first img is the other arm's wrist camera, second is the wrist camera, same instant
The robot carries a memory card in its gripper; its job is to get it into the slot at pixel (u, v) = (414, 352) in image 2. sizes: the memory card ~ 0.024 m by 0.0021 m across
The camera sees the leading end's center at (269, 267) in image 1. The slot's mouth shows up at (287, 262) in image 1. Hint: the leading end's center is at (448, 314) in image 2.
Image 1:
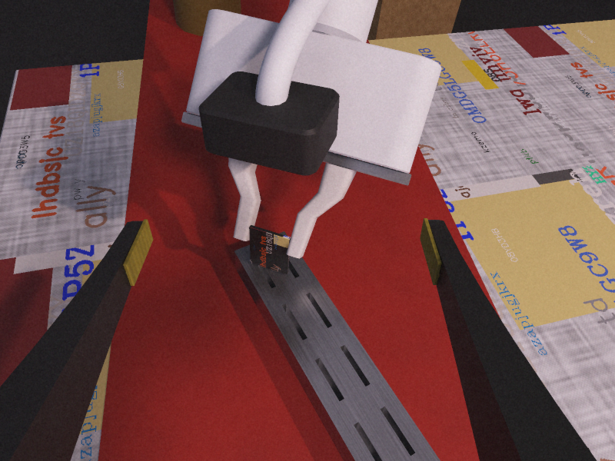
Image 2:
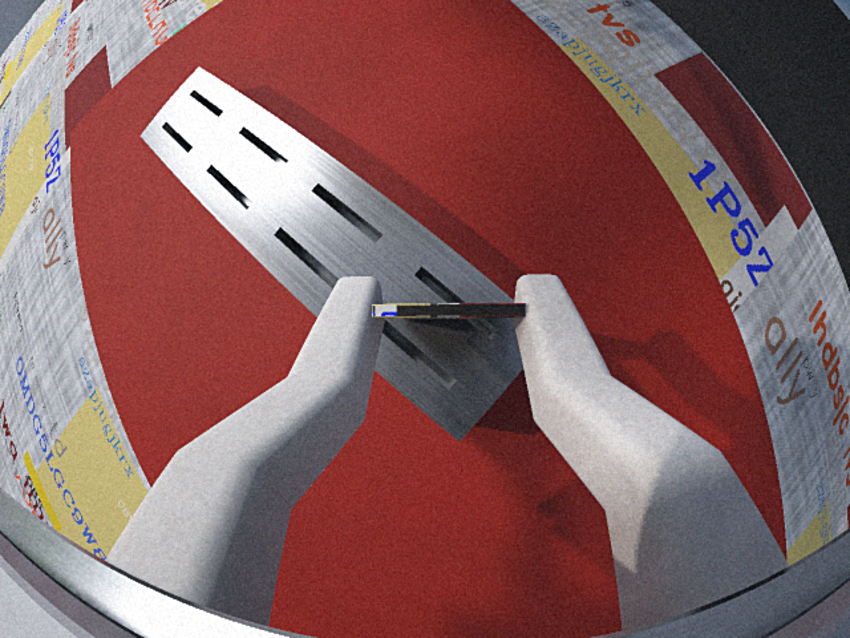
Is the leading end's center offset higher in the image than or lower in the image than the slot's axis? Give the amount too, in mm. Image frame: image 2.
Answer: higher, 9 mm
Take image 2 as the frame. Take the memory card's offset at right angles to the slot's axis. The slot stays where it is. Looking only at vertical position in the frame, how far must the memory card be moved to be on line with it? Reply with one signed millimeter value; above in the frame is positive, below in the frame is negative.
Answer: -9 mm
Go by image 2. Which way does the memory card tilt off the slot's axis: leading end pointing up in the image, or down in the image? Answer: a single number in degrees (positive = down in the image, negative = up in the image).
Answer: -3
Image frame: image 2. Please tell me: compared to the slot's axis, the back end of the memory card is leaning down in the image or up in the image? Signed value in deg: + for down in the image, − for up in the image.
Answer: 3
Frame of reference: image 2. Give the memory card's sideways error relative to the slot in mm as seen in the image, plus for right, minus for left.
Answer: +8 mm
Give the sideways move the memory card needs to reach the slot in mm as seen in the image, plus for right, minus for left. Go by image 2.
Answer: -8 mm
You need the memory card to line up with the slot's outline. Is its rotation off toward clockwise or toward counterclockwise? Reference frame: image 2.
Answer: It's off toward counterclockwise.
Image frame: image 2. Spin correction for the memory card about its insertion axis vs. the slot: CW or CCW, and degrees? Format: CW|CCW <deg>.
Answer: CW 41
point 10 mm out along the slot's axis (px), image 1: (288, 252)
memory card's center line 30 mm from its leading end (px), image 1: (269, 234)
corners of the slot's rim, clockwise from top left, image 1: (276, 248), (280, 247), (299, 276), (295, 278)
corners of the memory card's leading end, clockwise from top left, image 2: (398, 310), (498, 309), (498, 318), (398, 319)
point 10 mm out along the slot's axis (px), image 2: (409, 353)
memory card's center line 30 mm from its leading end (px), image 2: (449, 310)
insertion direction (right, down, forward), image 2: [0.07, 0.06, 1.00]
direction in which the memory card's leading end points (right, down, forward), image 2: [0.06, 0.01, 1.00]
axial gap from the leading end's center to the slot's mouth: 2 mm
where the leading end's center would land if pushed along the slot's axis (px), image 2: (448, 315)
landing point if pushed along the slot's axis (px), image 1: (269, 269)
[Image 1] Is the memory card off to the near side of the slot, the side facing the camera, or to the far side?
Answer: near
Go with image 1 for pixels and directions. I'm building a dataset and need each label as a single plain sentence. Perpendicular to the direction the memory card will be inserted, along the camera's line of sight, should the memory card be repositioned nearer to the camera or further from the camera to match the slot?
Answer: It should be repositioned further from the camera.
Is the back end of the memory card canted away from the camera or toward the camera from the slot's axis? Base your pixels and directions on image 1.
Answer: away
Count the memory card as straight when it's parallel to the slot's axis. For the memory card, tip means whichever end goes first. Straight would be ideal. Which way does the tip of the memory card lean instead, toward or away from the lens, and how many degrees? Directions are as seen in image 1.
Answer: Toward the lens, 3°
